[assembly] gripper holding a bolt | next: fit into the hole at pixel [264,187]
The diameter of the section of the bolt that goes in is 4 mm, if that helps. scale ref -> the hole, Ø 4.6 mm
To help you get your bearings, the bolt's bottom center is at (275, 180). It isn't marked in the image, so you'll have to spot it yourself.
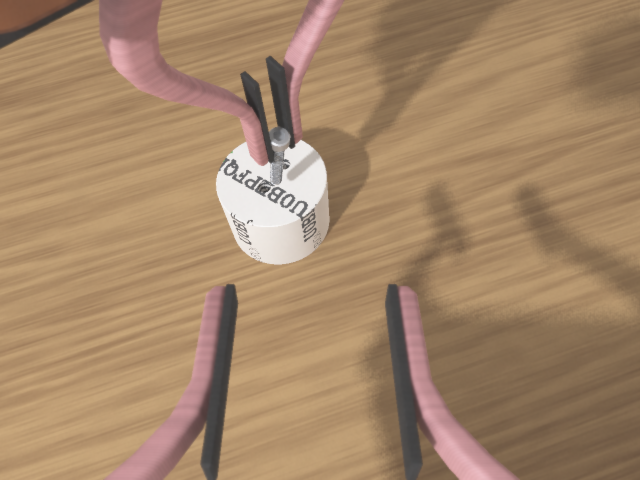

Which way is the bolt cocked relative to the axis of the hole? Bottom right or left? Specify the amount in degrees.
left, 7°
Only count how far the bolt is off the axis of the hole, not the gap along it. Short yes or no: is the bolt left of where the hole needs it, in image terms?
No
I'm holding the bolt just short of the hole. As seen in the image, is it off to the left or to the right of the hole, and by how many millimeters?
To the right, 4.2 mm
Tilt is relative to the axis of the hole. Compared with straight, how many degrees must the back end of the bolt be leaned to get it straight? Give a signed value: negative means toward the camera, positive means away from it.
+10°
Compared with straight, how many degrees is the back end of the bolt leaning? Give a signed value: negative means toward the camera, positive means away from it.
-10°
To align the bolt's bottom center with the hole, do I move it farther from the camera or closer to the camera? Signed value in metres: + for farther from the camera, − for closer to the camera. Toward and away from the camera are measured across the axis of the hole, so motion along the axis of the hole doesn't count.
0.0034
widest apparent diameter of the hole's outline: 14 px
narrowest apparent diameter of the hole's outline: 11 px
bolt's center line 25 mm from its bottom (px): (278, 141)
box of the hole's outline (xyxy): [257, 181, 271, 192]
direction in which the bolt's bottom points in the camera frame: [-0.10, 0.34, 0.94]
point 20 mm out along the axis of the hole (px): (255, 150)
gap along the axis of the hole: 0.0073 m
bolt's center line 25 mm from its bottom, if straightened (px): (265, 130)
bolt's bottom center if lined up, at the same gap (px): (261, 174)
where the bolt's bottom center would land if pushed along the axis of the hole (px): (278, 192)
